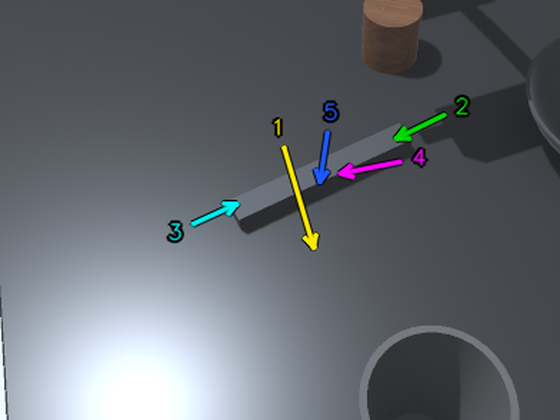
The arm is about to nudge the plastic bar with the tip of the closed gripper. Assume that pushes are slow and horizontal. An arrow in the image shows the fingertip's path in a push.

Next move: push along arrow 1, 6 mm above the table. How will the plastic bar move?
It slides, and turns counterclockwise by about 45° (seen from above).
